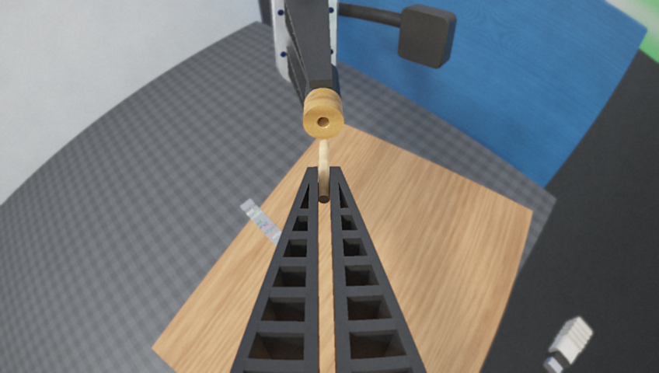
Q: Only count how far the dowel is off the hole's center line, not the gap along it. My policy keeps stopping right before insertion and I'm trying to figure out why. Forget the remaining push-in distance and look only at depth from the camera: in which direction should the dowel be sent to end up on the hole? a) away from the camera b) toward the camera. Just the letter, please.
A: b
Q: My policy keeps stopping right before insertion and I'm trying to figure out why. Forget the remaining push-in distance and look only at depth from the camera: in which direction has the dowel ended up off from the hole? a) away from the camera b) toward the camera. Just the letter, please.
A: a
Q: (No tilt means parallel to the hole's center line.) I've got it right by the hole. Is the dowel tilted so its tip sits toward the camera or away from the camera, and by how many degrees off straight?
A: Tip away from the camera, 2°
